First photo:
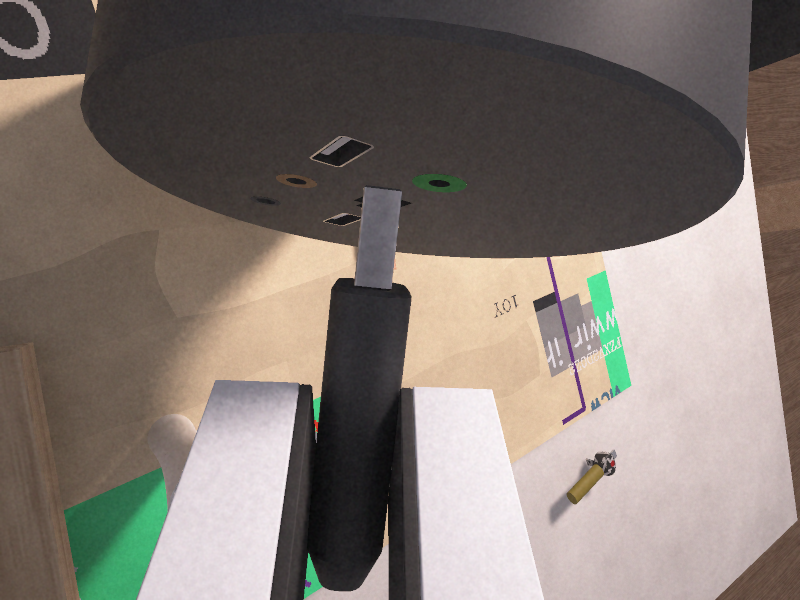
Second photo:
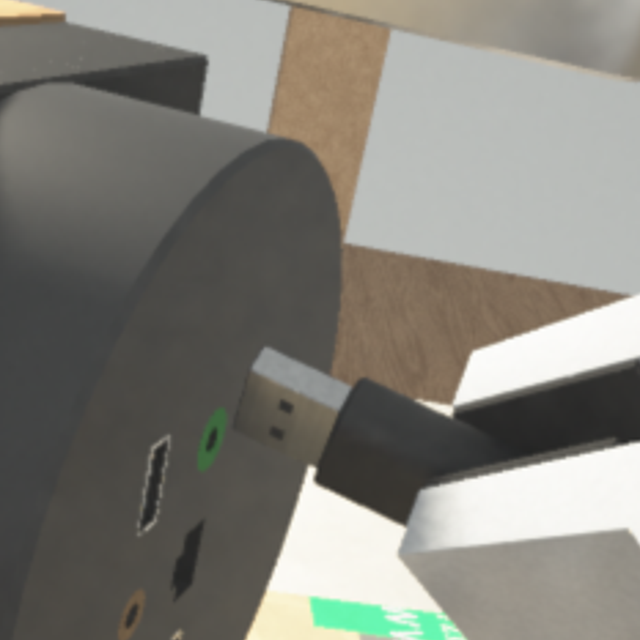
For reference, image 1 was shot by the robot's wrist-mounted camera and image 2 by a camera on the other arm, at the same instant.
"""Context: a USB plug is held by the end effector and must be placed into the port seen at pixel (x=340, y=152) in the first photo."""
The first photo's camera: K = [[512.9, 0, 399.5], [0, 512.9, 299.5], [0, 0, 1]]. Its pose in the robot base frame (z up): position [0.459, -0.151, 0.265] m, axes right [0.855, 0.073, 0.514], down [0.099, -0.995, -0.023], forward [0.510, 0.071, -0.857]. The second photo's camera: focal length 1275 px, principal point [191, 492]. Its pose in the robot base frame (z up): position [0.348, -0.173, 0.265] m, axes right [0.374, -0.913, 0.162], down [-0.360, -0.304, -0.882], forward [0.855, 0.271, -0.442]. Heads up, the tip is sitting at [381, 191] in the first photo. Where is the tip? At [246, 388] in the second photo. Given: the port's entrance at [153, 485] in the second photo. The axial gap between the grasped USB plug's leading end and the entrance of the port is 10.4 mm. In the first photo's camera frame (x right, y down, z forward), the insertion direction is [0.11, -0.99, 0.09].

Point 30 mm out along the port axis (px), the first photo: [317, 339]

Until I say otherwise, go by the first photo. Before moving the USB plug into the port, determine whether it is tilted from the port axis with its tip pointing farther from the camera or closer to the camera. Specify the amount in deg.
12 deg closer

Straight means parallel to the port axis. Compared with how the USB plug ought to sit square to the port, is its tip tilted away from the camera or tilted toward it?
Toward it
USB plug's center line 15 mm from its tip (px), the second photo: [357, 440]
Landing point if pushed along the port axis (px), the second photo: [171, 363]

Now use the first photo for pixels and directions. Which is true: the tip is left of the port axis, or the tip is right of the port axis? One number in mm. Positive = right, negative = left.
6.5
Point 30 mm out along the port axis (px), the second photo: [367, 561]

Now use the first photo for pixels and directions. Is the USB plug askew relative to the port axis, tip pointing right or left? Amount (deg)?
1 deg left

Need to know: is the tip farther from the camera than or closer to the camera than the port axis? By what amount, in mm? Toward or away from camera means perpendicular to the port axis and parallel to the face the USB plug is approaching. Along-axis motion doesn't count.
16.5 mm closer

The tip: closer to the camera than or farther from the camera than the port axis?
Closer

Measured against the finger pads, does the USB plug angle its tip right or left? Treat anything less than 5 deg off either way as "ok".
ok
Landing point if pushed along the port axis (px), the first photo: [390, 113]
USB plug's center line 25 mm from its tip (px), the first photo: [361, 381]
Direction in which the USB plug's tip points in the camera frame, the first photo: [0.11, -0.99, -0.12]

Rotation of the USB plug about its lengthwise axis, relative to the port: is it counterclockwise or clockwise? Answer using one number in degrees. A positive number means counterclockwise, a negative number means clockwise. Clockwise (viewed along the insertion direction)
26
